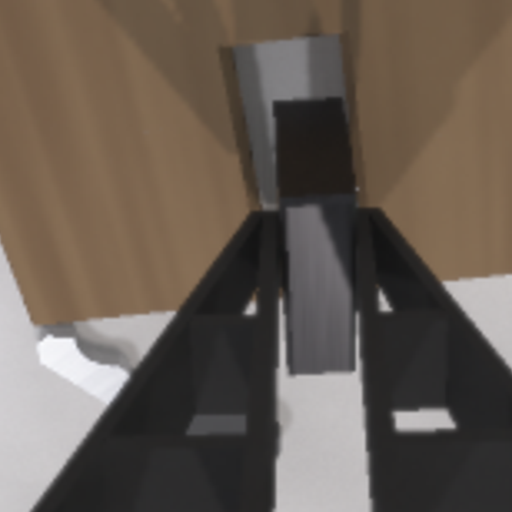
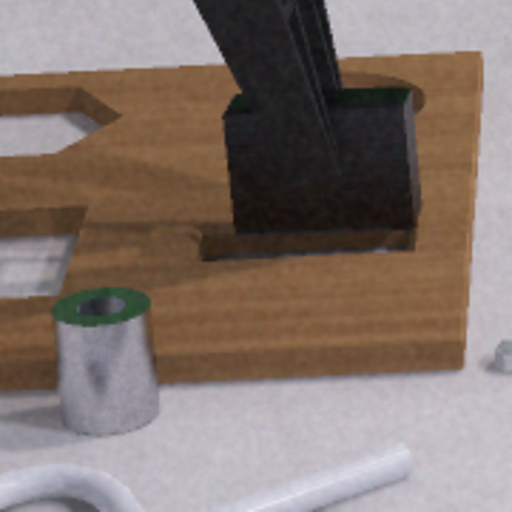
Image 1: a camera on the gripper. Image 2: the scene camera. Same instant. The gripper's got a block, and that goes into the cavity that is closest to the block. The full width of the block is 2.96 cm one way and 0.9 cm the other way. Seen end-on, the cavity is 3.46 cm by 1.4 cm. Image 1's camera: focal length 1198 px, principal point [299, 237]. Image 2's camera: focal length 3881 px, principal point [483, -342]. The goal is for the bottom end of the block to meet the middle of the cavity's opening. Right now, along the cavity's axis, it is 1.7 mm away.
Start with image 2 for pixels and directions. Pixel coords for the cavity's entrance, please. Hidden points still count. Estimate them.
[302, 237]

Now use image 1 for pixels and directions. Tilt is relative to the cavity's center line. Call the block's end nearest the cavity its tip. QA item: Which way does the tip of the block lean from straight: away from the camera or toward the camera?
The tip leans 2° away from the camera.

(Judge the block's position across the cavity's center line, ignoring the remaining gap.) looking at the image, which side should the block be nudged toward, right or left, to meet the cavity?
left

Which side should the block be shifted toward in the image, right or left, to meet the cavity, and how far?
Left, 1 mm

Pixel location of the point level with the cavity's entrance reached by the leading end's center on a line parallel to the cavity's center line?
[309, 178]

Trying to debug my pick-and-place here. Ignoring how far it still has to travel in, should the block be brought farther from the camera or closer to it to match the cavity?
Closer

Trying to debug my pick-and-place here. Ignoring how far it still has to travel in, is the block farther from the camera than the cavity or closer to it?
Farther

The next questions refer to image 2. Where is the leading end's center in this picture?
[329, 225]

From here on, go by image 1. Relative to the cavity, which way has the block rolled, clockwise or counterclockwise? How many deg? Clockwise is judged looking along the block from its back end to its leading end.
Clockwise, 6°

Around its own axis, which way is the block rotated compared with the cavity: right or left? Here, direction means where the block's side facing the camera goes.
Right

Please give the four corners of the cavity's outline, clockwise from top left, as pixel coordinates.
[229, 52], [339, 39], [362, 242], [266, 253]

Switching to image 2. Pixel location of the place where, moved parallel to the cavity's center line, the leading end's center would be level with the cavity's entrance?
[330, 234]

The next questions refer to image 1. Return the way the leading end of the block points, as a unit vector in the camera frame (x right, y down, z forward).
[-0.05, -0.64, 0.77]

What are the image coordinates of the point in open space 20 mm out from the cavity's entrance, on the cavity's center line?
[305, 254]

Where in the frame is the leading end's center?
[309, 186]

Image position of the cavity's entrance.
[300, 154]

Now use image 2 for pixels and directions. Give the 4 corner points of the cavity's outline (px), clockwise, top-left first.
[201, 226], [410, 216], [407, 248], [193, 259]

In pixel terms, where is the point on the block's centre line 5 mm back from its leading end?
[326, 195]
